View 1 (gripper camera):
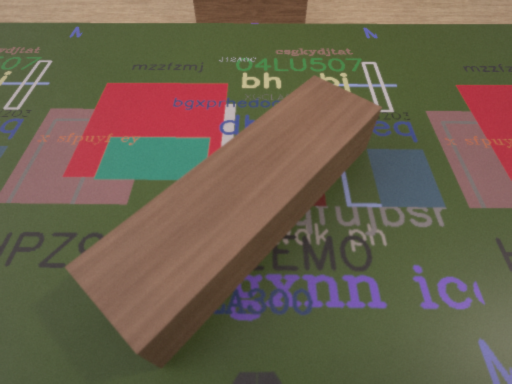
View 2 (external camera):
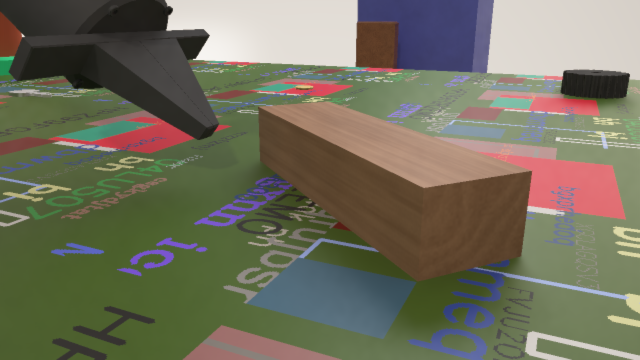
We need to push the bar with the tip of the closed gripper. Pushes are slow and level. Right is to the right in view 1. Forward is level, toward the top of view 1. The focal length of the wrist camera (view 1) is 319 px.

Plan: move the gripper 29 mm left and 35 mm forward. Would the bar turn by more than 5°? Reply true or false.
true
